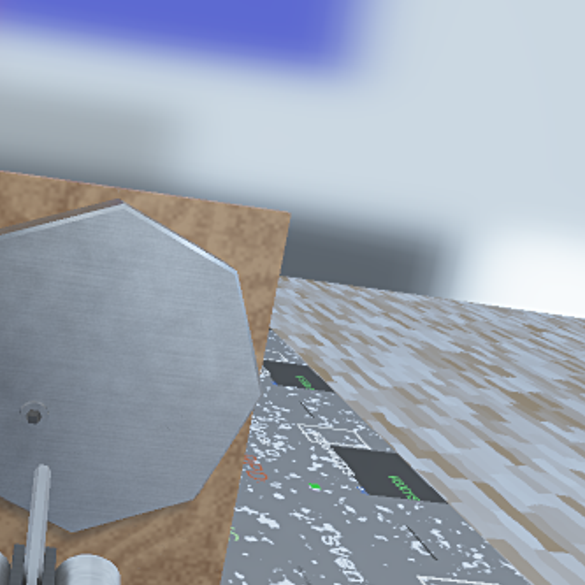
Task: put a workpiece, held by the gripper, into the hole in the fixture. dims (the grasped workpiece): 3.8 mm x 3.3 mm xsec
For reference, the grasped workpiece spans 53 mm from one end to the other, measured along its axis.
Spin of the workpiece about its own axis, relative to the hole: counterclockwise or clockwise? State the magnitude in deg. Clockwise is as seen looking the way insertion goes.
Can't tell exactly from this view: somewhere between 17.0 deg clockwise and 14.0 deg counterclockwise. I'd look again from closer, or from another side.
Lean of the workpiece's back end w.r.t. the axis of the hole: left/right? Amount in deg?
Left, 5.1 deg
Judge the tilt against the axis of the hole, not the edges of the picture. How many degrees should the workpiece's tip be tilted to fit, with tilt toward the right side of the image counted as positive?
-5.1°
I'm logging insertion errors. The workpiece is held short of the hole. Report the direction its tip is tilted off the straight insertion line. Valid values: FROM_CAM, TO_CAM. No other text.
TO_CAM
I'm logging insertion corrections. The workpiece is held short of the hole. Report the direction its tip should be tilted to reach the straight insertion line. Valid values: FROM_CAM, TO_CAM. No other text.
FROM_CAM
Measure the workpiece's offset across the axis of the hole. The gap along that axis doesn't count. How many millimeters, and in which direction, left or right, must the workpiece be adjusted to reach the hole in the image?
2.2 mm, left
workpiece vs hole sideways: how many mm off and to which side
2.2 mm, right
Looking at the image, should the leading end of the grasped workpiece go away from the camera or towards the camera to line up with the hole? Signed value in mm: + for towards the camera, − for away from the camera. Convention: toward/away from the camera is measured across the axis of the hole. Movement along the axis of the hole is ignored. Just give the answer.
-0.2
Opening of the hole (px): (33, 416)
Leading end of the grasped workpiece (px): (42, 469)
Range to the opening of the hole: 19.5 cm
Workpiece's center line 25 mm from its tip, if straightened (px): (44, 537)
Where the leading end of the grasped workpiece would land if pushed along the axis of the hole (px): (41, 415)
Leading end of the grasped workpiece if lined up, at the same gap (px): (33, 471)
